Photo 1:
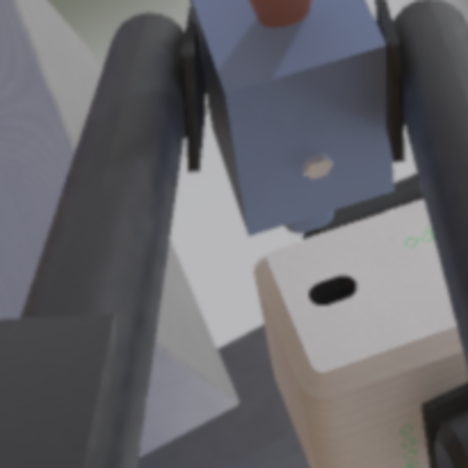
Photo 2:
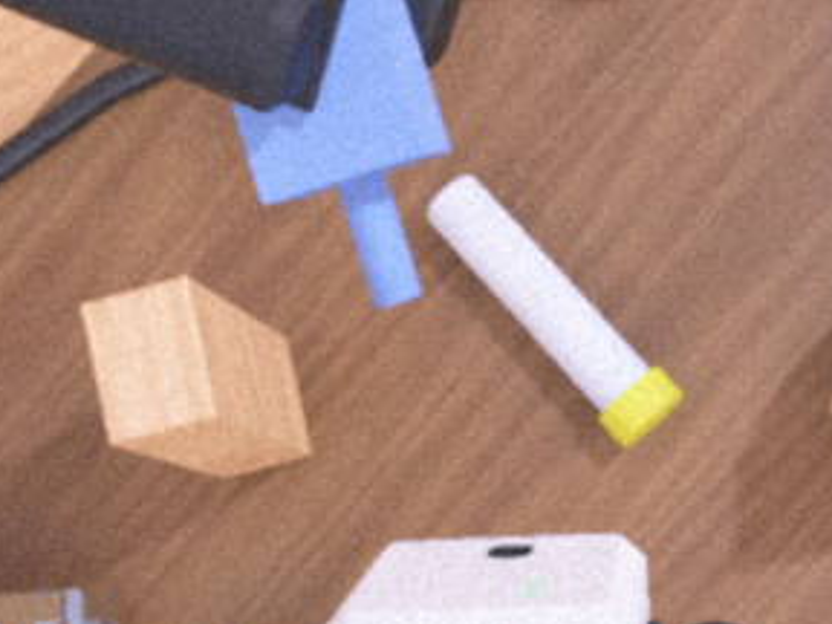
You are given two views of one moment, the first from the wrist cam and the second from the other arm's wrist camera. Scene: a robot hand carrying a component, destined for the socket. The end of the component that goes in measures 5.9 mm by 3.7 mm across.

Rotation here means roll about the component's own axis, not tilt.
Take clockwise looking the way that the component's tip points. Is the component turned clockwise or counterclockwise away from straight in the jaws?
Counterclockwise
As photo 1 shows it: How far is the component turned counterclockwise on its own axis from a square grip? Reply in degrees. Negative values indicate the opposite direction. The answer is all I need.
15
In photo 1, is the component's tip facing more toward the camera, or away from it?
Away
